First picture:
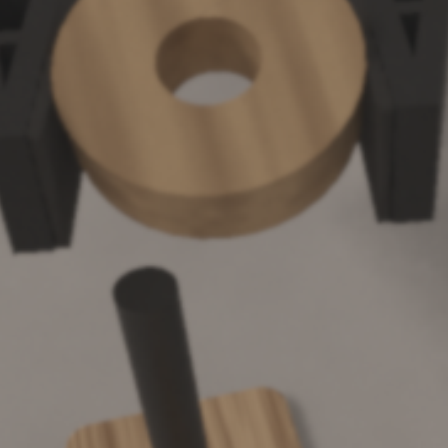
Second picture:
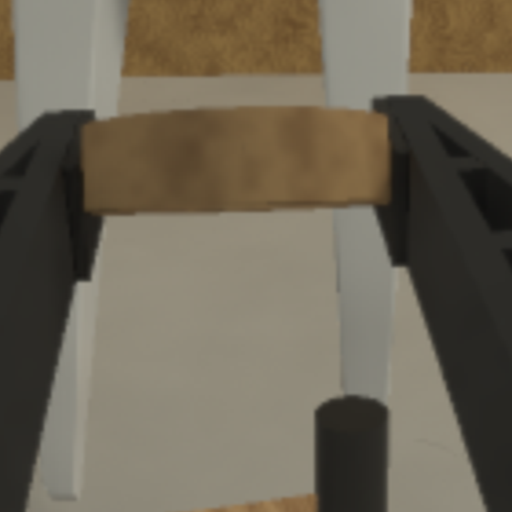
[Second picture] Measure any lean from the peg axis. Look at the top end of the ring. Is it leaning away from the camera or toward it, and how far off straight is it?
Away from the camera, 20 degrees

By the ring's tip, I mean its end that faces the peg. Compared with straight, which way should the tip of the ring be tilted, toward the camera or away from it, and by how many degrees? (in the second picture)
Away from the camera, 20°

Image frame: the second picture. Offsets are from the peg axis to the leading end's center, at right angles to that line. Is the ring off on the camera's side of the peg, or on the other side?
the camera's side

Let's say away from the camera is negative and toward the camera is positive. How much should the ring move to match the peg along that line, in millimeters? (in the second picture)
-1.0 mm

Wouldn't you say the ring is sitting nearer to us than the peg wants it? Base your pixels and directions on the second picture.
Yes

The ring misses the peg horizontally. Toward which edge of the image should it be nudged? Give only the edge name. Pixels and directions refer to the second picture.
right

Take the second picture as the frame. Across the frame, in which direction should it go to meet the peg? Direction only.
right
